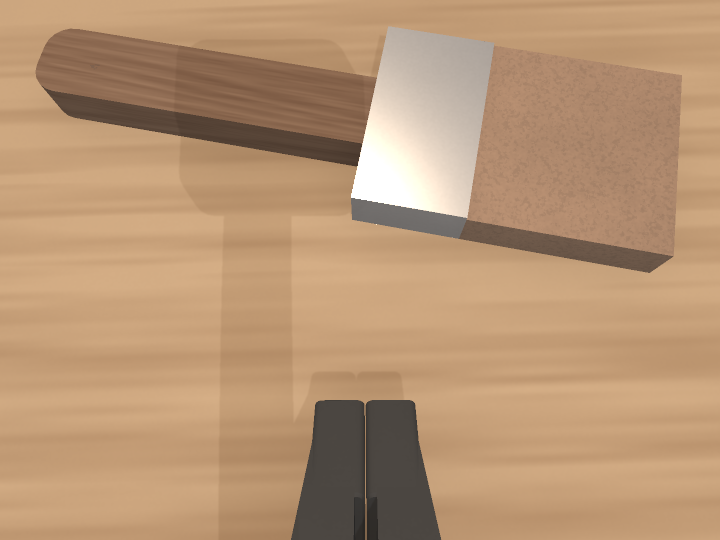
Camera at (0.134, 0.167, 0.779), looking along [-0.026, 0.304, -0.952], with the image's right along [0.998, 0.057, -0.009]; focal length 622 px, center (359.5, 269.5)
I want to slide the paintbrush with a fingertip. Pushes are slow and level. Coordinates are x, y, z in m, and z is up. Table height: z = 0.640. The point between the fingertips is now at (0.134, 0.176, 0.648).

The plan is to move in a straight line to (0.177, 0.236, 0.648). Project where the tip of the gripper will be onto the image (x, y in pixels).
(565, 171)

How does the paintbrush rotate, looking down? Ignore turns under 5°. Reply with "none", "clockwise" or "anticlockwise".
anticlockwise

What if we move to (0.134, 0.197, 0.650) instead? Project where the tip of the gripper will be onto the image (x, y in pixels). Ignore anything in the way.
(370, 322)

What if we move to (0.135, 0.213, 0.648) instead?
(379, 253)
